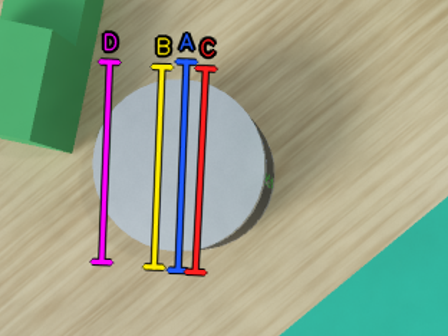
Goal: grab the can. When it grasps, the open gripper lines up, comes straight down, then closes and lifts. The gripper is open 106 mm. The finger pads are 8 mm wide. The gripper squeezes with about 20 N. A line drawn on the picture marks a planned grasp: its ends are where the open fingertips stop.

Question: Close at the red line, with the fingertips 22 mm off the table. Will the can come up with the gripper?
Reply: Yes.
